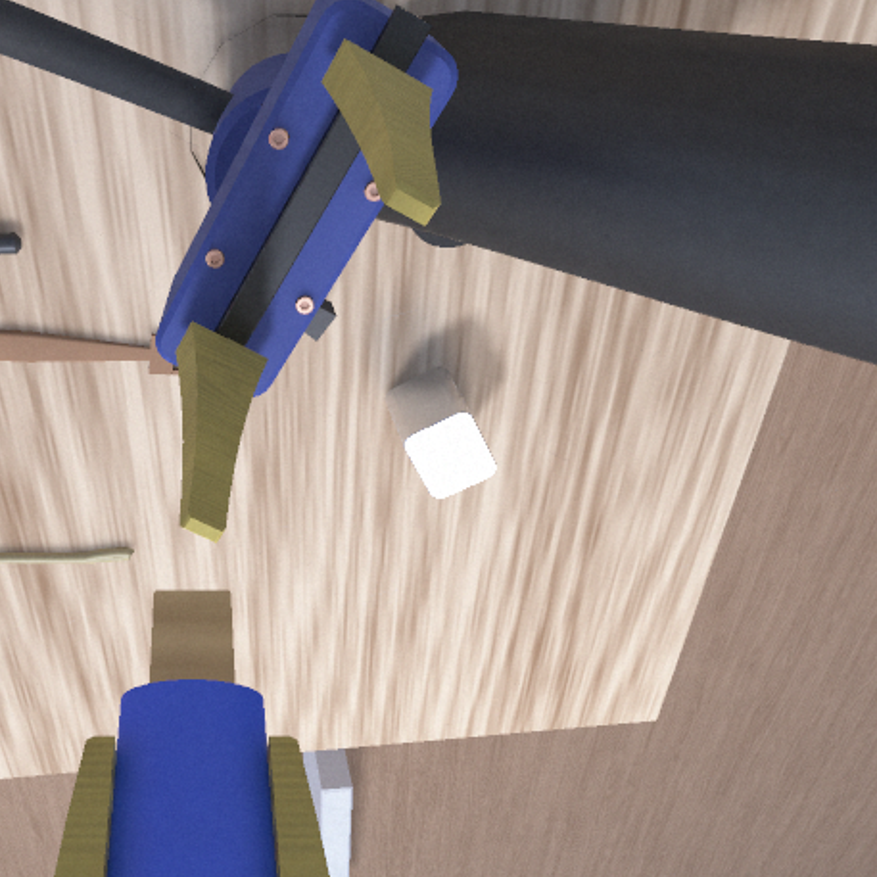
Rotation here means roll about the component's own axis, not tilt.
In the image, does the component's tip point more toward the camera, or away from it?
away
